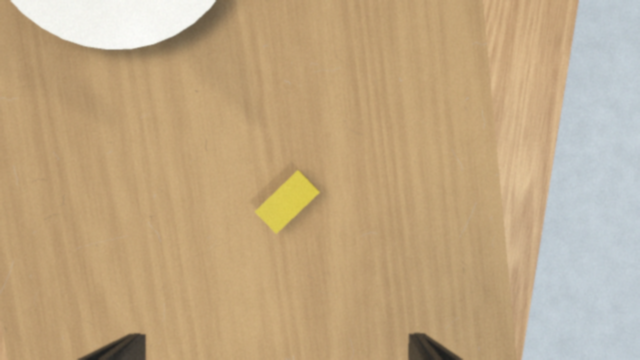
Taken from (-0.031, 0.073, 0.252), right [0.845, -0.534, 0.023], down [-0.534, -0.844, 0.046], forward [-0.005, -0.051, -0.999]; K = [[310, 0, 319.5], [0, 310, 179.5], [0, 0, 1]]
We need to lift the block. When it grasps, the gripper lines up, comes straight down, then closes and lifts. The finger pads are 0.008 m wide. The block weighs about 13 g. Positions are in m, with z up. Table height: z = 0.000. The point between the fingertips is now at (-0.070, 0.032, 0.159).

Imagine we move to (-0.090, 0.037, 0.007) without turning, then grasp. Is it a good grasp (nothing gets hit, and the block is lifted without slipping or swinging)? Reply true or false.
false
